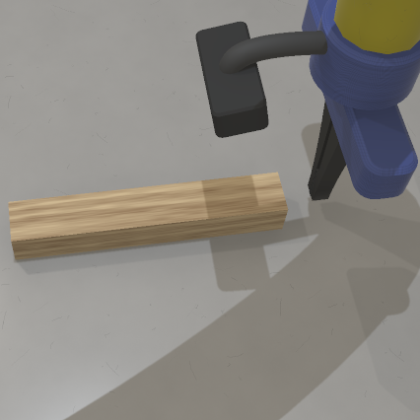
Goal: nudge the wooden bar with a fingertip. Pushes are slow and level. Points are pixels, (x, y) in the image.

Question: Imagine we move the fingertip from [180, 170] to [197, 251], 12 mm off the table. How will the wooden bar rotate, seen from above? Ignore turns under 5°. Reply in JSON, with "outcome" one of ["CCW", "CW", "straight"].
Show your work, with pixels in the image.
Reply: In the image, it goes mostly down.
The center of mass is at [147, 215].
The push's line passes right of the center of mass.
Pushing down, right of the center of mass, turns it clockwise.
Answer: {"outcome": "CW"}
